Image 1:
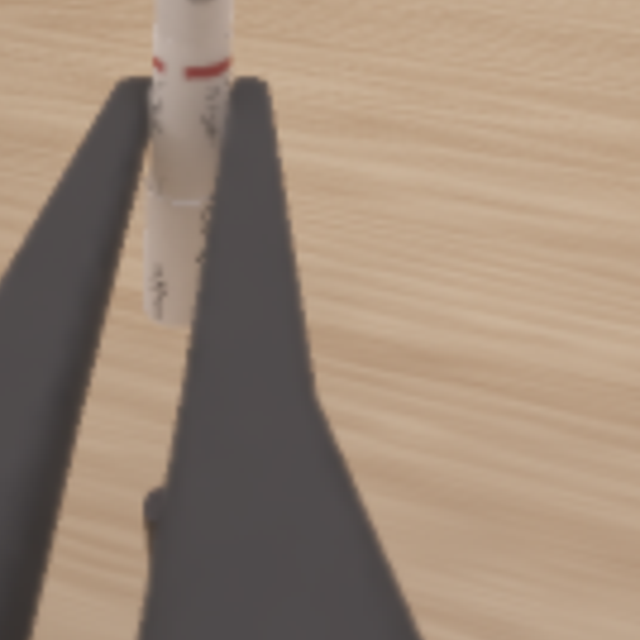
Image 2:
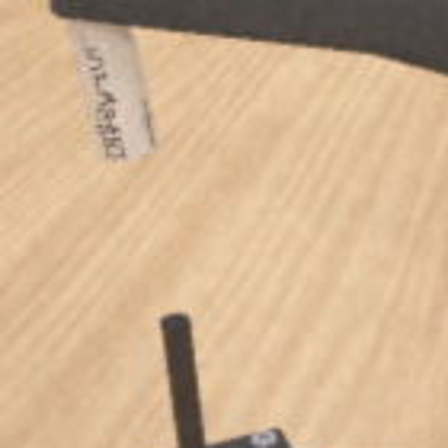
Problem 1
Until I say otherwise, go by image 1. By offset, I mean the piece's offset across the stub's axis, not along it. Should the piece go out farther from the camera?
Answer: No
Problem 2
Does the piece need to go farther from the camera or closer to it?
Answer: Closer to the camera, by 3 mm.
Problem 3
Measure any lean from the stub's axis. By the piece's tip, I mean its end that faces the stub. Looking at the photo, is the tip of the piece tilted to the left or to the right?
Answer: To the left.
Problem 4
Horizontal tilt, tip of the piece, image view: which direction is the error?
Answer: Left
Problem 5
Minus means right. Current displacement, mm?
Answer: -5 mm
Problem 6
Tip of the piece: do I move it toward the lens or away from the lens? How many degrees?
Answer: Away from the lens, 5°
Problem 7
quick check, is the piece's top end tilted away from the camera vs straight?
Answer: yes
